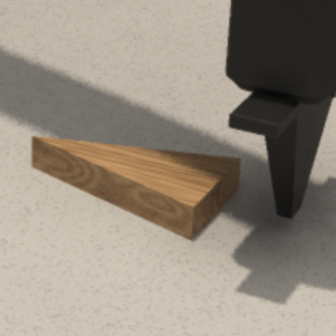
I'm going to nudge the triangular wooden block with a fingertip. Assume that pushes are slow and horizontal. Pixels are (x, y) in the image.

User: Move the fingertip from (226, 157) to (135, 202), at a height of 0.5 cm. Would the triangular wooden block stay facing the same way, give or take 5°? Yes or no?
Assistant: No
